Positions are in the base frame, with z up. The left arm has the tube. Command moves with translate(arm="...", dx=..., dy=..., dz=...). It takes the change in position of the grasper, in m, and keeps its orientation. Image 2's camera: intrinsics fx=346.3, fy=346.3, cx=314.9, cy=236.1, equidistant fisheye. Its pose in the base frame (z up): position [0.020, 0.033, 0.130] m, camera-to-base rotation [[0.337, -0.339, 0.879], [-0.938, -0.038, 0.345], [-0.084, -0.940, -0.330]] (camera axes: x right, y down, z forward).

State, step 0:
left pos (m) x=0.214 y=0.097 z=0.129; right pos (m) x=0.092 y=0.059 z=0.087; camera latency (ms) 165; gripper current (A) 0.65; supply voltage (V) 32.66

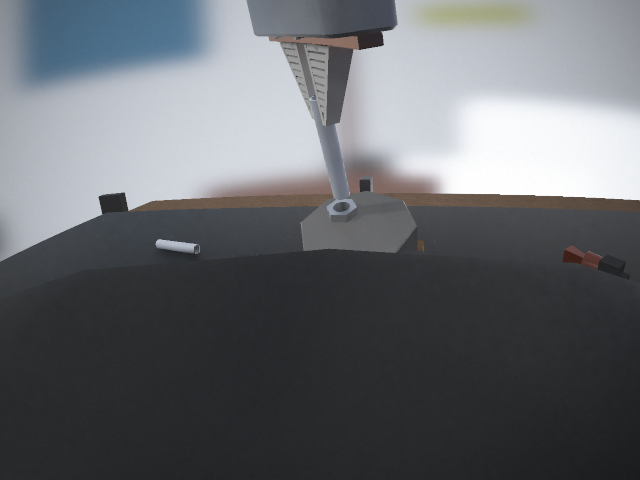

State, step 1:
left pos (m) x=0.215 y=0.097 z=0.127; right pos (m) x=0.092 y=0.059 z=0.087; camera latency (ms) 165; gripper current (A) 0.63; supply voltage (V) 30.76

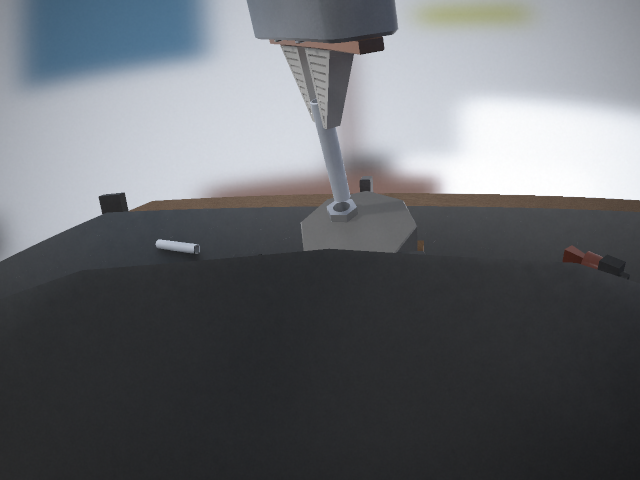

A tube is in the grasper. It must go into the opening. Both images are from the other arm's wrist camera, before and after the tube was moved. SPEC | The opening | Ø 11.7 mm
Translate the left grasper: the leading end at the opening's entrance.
translate(arm="left", dx=0.002, dy=0.001, dz=-0.007)
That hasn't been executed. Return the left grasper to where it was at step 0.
translate(arm="left", dx=-0.001, dy=0.000, dz=0.002)
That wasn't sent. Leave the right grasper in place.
translate(arm="right", dx=0.000, dy=0.000, dz=0.000)
